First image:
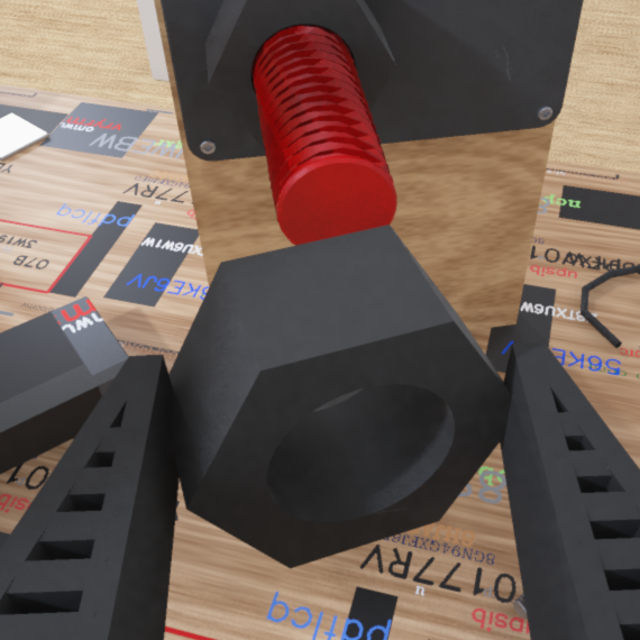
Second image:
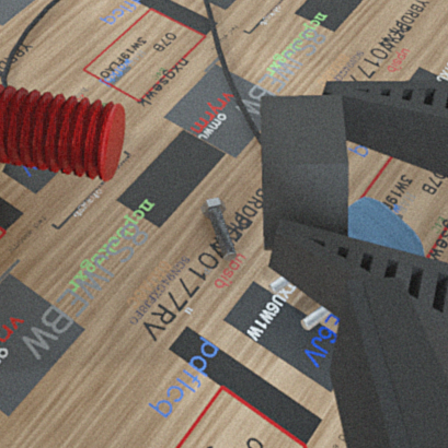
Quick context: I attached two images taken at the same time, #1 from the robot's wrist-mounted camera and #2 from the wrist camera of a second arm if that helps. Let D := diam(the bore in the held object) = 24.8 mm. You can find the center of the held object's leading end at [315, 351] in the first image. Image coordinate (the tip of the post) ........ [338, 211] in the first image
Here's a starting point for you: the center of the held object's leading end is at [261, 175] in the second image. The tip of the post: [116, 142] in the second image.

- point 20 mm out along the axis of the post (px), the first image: [355, 282]
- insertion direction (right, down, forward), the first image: [-0.17, -0.71, 0.69]
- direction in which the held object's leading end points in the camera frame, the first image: [-0.33, -0.62, 0.71]
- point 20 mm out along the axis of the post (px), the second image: [183, 154]
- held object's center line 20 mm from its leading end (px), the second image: [339, 175]
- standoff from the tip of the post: 43.2 mm
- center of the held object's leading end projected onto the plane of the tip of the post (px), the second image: [104, 148]
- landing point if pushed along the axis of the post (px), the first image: [283, 175]

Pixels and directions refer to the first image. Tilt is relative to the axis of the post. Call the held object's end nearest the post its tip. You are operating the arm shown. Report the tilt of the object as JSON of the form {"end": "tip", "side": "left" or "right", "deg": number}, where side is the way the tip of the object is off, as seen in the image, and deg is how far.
{"end": "tip", "side": "left", "deg": 10}

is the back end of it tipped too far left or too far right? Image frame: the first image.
right

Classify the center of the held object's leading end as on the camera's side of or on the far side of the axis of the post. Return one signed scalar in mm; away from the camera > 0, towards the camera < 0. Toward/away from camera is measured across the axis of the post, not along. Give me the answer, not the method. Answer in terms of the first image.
-10.4

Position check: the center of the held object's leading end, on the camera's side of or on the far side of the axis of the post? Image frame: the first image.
camera's side

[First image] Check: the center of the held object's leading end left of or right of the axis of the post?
left

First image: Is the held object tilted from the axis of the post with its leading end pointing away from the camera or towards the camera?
away
